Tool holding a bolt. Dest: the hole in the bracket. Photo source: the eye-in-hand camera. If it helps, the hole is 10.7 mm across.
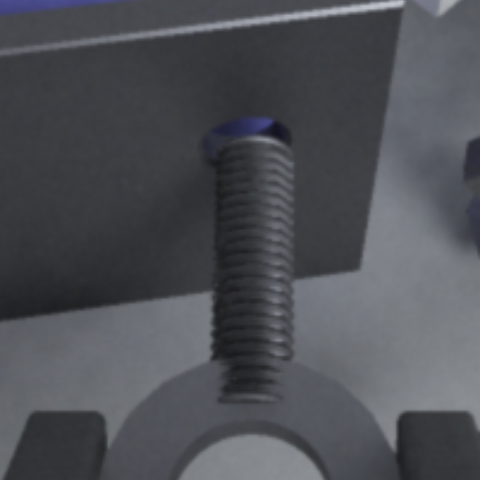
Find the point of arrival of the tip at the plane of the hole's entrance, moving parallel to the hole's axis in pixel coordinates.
(253, 148)

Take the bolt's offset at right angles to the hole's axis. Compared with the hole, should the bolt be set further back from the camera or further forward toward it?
Further forward

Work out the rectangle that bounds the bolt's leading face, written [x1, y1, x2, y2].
[217, 133, 291, 173]

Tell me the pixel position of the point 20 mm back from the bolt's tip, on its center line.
(252, 297)

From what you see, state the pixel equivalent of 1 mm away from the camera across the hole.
4.3

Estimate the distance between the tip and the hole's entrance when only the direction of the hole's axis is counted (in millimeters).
0.8

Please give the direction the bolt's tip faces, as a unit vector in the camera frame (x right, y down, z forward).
[0.00, -0.90, 0.44]

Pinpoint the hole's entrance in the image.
(245, 145)

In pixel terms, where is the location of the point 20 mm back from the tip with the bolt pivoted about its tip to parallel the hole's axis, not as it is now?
(278, 295)

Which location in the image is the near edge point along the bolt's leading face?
(251, 133)

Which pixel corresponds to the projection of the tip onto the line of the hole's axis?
(245, 151)

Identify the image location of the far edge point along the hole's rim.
(248, 167)
